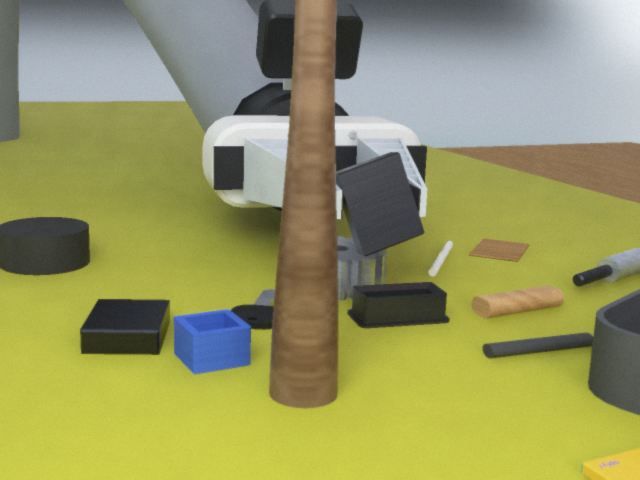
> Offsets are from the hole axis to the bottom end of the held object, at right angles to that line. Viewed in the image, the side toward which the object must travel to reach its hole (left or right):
Right

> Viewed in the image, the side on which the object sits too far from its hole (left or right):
Left

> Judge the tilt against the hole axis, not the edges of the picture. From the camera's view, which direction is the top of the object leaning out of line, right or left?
Left

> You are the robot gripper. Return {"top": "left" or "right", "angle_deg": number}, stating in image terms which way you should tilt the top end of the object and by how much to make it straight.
{"top": "right", "angle_deg": 21}

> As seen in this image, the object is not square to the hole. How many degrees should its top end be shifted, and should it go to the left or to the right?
21 degrees, to the right

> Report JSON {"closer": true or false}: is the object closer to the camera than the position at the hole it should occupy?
{"closer": false}

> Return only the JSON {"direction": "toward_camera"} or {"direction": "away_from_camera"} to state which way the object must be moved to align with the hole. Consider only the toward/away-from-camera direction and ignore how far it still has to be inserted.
{"direction": "toward_camera"}

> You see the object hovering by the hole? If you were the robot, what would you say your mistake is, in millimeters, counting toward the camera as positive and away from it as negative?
-10.7 mm
